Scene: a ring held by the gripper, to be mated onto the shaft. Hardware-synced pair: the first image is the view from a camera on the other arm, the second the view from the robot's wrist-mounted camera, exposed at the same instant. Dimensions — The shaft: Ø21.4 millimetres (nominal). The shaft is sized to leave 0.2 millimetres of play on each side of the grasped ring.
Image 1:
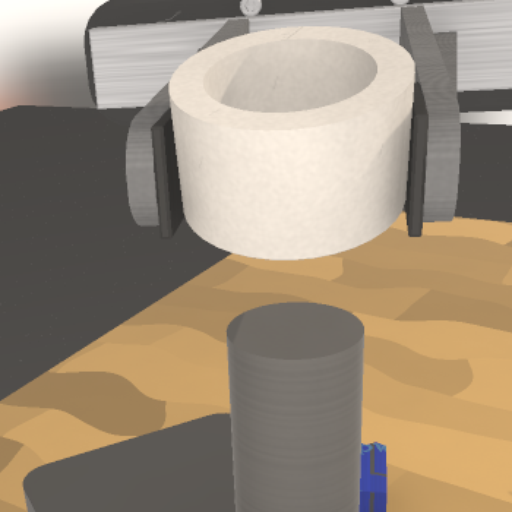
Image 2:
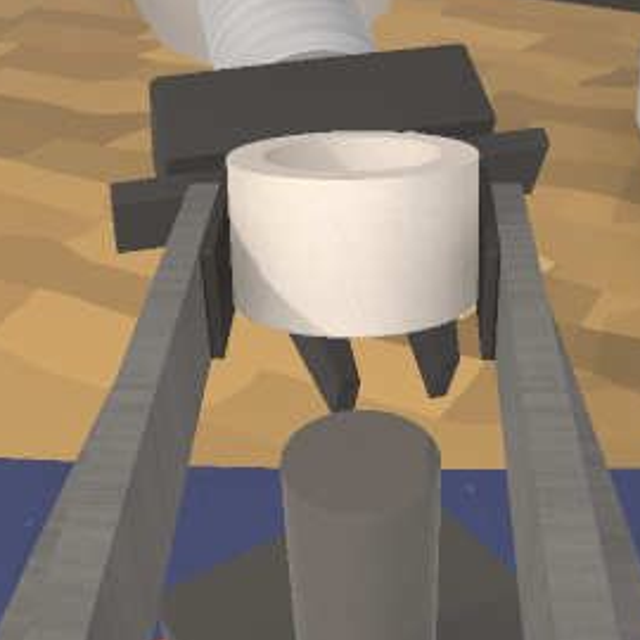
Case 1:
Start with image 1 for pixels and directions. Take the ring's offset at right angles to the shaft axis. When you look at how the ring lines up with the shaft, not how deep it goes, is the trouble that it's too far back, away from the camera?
No

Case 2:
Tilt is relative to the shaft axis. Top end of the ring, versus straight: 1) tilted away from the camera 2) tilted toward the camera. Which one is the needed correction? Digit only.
1
